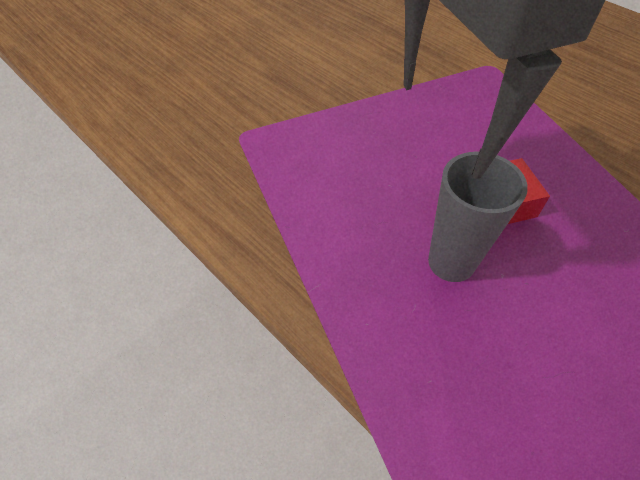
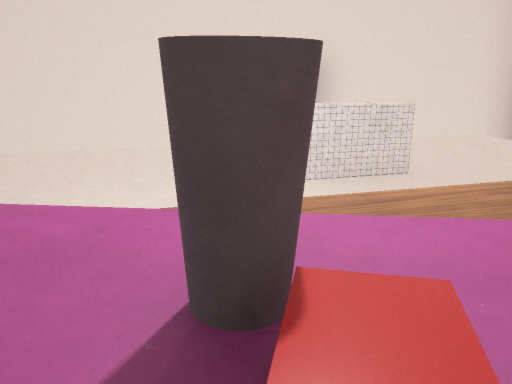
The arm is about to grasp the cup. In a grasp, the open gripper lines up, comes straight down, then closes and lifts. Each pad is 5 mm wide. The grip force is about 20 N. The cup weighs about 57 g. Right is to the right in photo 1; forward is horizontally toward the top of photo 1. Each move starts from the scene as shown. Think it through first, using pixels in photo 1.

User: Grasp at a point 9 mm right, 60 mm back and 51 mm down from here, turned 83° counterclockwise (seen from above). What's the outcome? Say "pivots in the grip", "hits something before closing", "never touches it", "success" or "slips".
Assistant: Open fingertips: (386, 248) and (508, 224)
Their height above the table: 82 mm
Way in: a finger hits the cup at (520, 198).
Answer: hits something before closing

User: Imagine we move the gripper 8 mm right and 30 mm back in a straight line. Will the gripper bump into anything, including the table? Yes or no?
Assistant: Path of the gripper's tip: (438, 128) to (456, 157)
Height above the table: 133 mm to 133 mm
Nothing is in the way.
Answer: No

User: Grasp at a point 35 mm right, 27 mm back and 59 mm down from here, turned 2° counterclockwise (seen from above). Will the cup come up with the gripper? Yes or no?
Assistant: Open fingertips: (441, 168) and (508, 255)
Their height above the table: 74 mm
Way in: clear.
The fingers overlap it by 35 mm from their tips.
Width at the pads: 58 mm
Once gripped, the pads press on it about 5° from head-on.
Weight: about 57 g
Center of mass: (466, 226), 2 mm horizontally from the middle of where it's gripped
The pads can hold that.
Answer: Yes

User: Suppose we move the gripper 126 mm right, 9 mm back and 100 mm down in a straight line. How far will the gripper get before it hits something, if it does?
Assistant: Path of the gripper's tip: (438, 128) to (560, 222)
Height above the table: 133 mm to 33 mm
After 39 mm, a finger hits the cup at (513, 203).
Answer: About 39 mm

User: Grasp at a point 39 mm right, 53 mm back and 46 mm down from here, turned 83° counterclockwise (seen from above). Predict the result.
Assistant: Open fingertips: (429, 237) and (549, 213)
Their height above the table: 87 mm
Way in: clear.
The fingers overlap it by 22 mm from their tips.
They meet a corner or a slope.
That's too steep for friction to hold.
Answer: It slips out as the fingers close.

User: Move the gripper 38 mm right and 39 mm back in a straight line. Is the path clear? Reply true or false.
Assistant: Path of the gripper's tip: (438, 128) to (503, 167)
Height above the table: 133 mm to 133 mm
Nothing is in the way.
Answer: true

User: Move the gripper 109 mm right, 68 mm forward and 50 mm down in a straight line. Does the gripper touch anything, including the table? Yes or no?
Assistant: Path of the gripper's tip: (438, 128) to (538, 120)
Height above the table: 133 mm to 83 mm
Nothing is in the way.
Answer: No

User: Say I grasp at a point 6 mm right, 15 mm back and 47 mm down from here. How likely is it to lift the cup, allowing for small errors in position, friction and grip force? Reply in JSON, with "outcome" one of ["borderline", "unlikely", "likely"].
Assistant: Open fingertips: (409, 148) and (468, 233)
Their height above the table: 86 mm
Way in: clear.
The fingers overlap it by 23 mm from their tips.
They only catch its edge, so the first finger pushes it aside.
Answer: {"outcome": "unlikely"}
